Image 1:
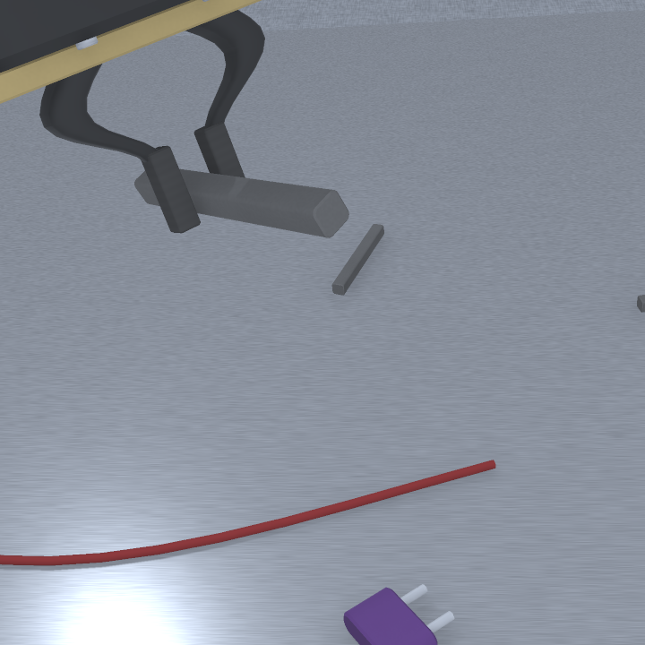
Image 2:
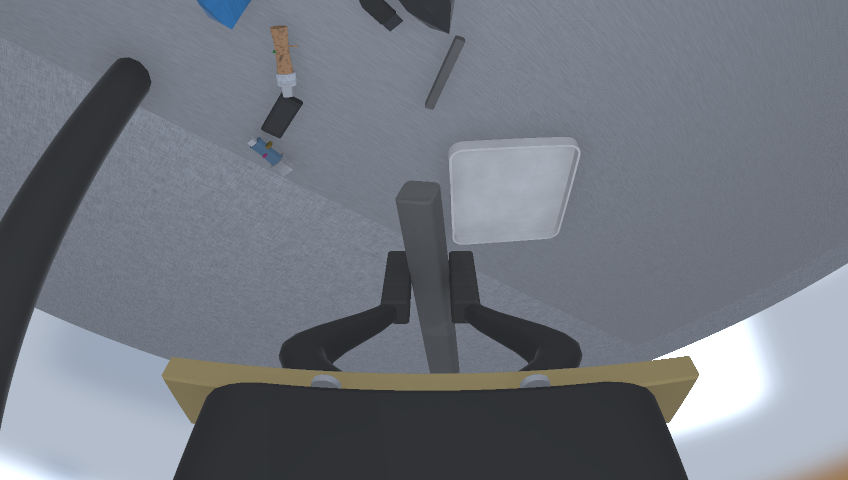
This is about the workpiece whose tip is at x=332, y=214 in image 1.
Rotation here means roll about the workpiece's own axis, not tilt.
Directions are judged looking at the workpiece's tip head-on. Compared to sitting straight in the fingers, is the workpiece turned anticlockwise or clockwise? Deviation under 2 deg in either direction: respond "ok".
Anticlockwise
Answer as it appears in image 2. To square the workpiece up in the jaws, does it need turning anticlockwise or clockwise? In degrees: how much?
Anticlockwise, 17 deg
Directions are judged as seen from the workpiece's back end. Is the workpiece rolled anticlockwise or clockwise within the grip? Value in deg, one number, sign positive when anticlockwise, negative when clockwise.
-17
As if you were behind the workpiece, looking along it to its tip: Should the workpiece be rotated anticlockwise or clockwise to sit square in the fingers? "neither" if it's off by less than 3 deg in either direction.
Anticlockwise
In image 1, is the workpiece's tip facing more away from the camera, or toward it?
Toward
